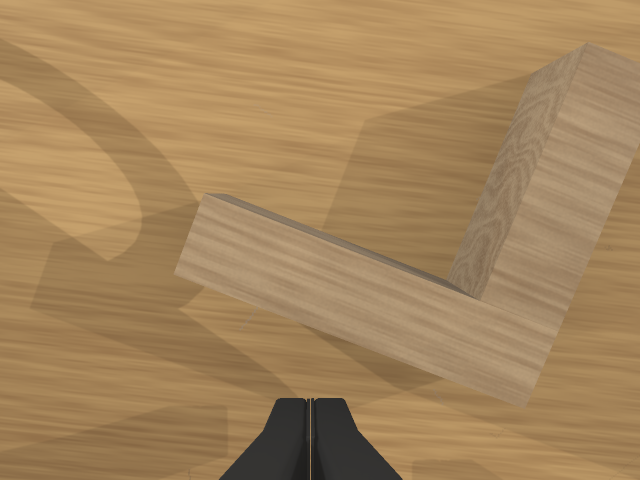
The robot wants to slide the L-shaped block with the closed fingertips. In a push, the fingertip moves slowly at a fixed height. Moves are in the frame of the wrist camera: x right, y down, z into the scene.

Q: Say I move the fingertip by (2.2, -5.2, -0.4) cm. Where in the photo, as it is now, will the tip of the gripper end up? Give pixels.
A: (392, 238)

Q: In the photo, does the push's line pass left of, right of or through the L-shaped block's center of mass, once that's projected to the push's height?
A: Left of it

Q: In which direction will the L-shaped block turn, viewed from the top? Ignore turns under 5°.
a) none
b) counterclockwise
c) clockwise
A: c

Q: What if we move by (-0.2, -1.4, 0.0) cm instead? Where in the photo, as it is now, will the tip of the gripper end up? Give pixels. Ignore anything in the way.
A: (303, 376)

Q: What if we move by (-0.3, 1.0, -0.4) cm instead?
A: (299, 468)

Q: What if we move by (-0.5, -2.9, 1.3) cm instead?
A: (293, 317)

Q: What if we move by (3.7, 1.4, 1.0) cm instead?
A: (436, 464)

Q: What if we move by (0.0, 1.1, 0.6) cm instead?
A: (311, 459)
